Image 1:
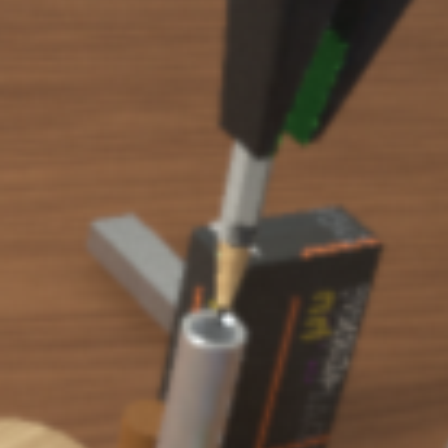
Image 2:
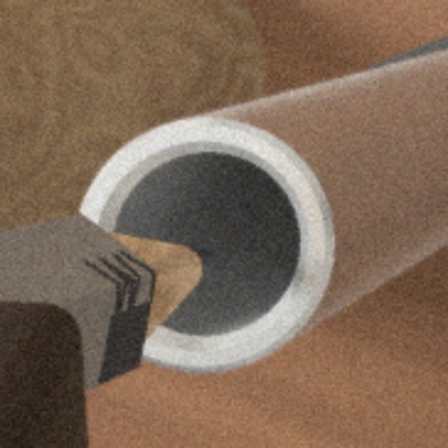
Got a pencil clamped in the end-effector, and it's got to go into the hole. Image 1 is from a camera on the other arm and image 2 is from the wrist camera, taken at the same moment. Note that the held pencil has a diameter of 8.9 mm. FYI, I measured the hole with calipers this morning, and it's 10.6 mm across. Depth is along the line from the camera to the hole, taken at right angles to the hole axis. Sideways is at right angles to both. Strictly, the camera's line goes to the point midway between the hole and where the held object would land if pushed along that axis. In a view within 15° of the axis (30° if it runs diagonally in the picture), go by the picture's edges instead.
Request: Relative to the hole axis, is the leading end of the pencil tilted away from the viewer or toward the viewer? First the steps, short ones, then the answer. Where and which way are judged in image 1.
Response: If it were straight, the pencil would be seen about 57° from end-on
It's seen about 62° from end-on
Its back end leans 62 - 57 = 5° away from the viewer, so its leading end points toward the viewer
=> Toward
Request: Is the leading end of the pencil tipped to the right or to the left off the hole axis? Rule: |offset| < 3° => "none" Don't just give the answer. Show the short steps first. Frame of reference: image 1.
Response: Leading end at x=219, y=324
30 mm back along its center line: x=244, y=203
If it were straight, that would be at x=244, y=208
The difference has a component of 1.8 px to the left
At about 4.69 px/mm, that's 1.8 / 4.69 = 0.4 mm
Its back end leans asin(0.4 / 30) = 1° that way, so its leading end points to the right
=> none
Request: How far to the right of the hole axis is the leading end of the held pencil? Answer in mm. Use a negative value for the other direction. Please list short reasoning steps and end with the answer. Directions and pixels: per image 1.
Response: Leading end at x=219, y=324, hole at x=214, y=328
Gap along the axis ≈ 1.1 mm
Pushed straight in, it lands at x=218, y=328
Its miss has a component of 4.0 px to the right
Scale that way ≈ 4.47 px/mm
Offset = 4.0 / 4.47 = 0.9 mm
=> 0.9
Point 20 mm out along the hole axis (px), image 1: x=231, y=252
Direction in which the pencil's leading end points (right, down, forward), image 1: [-0.14, 0.88, 0.46]
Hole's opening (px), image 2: x=202, y=246
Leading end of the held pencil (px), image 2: x=206, y=259
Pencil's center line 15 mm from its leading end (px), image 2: x=111, y=292
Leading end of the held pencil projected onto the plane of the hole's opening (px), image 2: x=213, y=256
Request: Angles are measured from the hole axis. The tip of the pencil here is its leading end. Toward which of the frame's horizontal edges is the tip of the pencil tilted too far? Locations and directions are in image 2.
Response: Toward the bottom edge
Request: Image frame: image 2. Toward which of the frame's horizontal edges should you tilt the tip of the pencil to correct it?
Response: Toward the top edge
